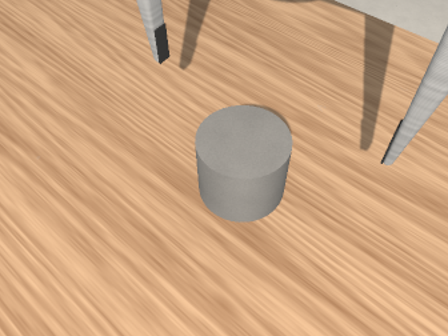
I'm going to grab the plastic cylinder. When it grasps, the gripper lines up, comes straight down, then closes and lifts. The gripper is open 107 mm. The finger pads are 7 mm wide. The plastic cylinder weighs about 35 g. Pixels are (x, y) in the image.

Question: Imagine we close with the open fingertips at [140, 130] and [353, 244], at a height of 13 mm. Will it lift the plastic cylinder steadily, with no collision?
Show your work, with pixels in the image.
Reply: Way in: clear.
The fingers overlap it by 19 mm from their tips.
Width at the pads: 37 mm
Once gripped, the pads press on it about 15° from head-on.
Weight: about 35 g
Center of mass: [242, 163], 8 mm horizontally from the middle of where it's gripped
The pads can hold that.
Answer: Yes.
